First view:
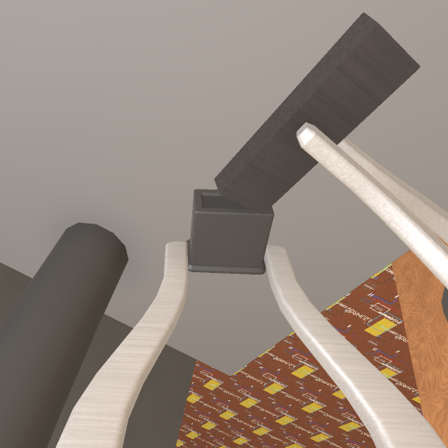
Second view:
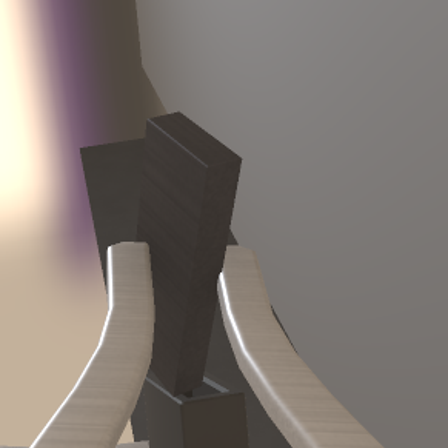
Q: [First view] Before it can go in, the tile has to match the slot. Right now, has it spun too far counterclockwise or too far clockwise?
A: counterclockwise
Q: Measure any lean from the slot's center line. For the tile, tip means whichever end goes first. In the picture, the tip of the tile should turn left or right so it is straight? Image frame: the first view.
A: right
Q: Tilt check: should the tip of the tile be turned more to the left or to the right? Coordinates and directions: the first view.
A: right
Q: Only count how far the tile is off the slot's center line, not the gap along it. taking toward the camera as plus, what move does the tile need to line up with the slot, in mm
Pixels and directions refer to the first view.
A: -5.3 mm
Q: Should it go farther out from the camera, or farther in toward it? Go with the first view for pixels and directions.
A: Farther out from the camera, 5.3 mm.
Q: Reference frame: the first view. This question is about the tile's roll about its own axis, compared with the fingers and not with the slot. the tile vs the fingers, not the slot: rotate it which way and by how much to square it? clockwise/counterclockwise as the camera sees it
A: clockwise, 29°
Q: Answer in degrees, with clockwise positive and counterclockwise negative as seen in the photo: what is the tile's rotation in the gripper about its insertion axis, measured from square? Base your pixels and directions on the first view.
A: -29°
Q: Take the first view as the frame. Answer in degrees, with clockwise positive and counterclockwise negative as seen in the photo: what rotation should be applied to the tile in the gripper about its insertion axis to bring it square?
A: +29°
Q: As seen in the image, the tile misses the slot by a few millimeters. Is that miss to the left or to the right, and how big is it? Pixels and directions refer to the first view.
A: To the right, 1.5 mm
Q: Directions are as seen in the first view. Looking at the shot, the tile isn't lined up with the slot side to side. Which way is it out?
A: Right
